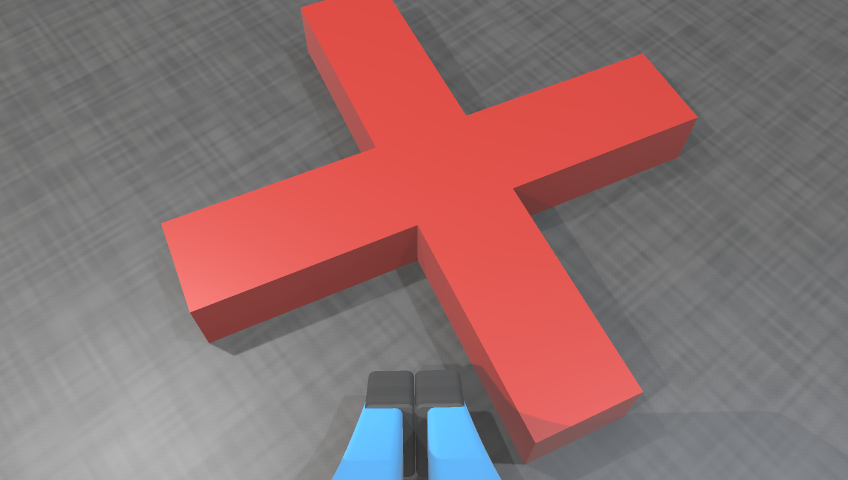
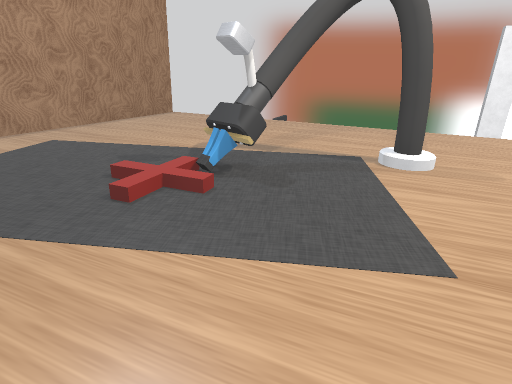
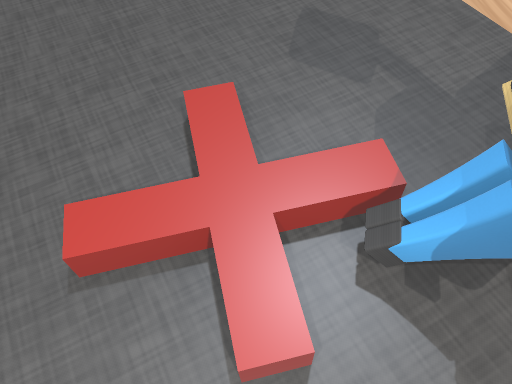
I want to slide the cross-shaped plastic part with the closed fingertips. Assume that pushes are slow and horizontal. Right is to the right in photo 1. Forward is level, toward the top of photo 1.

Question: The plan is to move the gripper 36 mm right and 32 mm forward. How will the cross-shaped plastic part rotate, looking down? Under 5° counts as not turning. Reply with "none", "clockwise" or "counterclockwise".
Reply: counterclockwise
